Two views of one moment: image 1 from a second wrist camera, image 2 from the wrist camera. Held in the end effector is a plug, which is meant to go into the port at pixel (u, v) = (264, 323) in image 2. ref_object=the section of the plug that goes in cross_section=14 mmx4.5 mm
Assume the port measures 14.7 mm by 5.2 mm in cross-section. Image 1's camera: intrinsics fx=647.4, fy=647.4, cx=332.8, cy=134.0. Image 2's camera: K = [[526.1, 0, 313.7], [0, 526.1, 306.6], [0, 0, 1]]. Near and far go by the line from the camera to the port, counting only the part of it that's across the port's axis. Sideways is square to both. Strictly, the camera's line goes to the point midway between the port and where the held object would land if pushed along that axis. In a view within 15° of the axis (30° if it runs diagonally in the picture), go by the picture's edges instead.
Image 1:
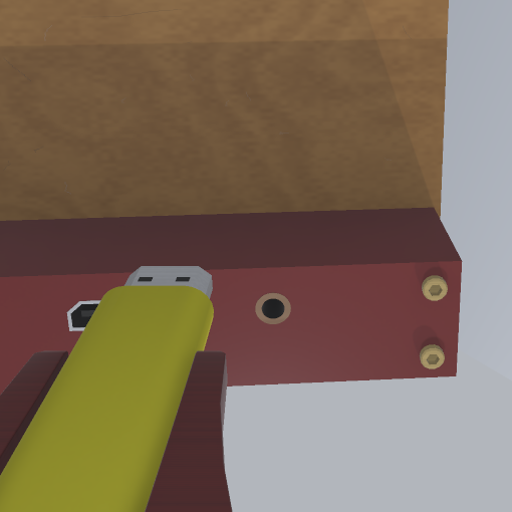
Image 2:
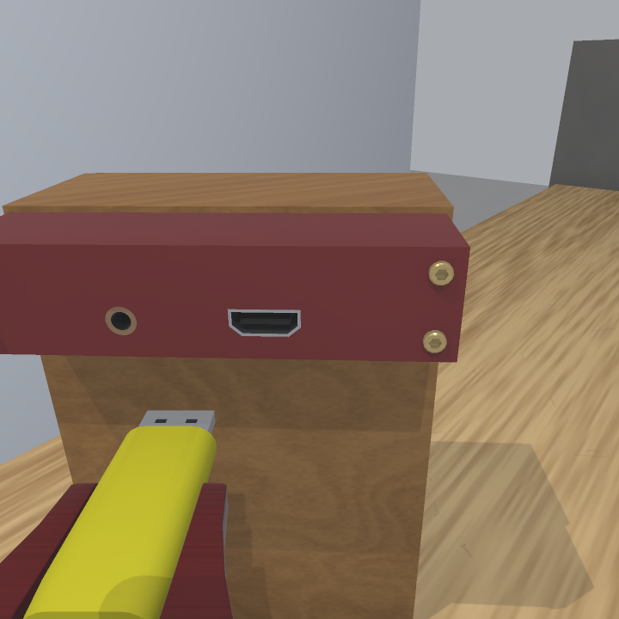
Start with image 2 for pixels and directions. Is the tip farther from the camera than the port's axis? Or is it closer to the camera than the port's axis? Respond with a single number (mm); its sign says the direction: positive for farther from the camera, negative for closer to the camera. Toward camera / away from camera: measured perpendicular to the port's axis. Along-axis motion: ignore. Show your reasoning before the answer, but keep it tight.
Image 2: tip at [182, 419], port at [264, 323]
Image 1: tip at [171, 276], port at [108, 314]
Let g be the gap along the axis, d the offset away from image 2's camera, and s the offset to the right in image 2
s ≈ -8.7 mm
In image 2 it looks 24.5 mm out along the axis: 0.46 g + 0.89 d + 0.07 s = 24.5
In image 1 it looks -9.5 mm out along the axis: 0.57 g - 0.82 d + 0.09 s = -9.5
Solving: g = 14.5 mm, d = 20.7 mm
Final answer: 20.7

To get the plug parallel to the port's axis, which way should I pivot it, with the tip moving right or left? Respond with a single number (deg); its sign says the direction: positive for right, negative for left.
1

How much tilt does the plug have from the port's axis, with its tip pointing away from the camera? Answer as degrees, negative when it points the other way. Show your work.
If it were straight, the plug would be seen about 40° from end-on
It's seen about 35° from end-on
Its rear end leans 40 - 35 = 5° closer to the camera, so its tip points farther from the camera
Final answer: 5
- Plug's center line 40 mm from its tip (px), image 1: [88, 470]
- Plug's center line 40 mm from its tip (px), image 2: [114, 575]
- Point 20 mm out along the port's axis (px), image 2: [249, 369]
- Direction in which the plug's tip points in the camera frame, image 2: [0.00, -0.35, 0.94]
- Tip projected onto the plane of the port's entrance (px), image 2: [199, 382]
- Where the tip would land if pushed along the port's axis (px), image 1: [185, 240]

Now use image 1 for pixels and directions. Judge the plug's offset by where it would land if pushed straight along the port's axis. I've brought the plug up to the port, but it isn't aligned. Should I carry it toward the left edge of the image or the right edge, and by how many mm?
The left edge, 7.5 mm

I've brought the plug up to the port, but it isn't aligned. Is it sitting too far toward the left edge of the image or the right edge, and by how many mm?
The right edge, 7.5 mm
